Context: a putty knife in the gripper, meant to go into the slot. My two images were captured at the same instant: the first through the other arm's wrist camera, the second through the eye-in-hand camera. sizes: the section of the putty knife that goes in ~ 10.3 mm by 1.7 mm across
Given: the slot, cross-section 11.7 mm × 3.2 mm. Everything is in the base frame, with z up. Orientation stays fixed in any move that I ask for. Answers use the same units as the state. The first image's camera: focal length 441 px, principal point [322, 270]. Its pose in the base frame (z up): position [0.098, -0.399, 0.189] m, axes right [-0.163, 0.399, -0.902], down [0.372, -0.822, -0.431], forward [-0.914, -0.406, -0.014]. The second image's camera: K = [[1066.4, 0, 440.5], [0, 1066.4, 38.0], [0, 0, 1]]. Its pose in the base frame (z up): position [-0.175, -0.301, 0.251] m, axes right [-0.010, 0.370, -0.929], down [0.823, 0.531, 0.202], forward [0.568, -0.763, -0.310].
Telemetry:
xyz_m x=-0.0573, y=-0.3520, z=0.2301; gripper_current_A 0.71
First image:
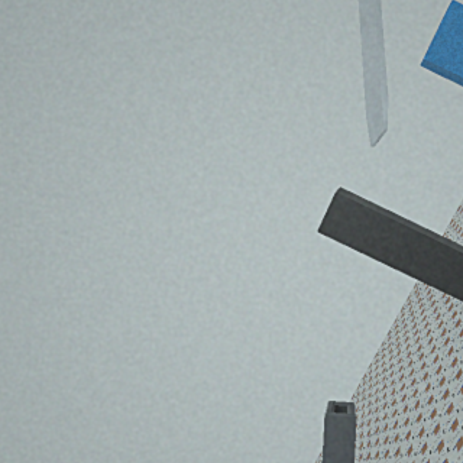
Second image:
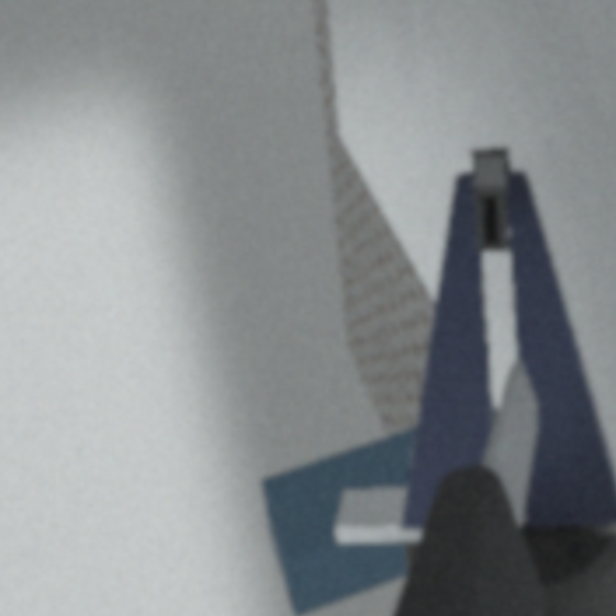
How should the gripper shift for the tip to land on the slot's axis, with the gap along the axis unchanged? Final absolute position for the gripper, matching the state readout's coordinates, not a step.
x=-0.0668, y=-0.3596, z=0.2344
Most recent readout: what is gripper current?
0.71 A
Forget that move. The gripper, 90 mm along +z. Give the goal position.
x=-0.0573, y=-0.3520, z=0.3201
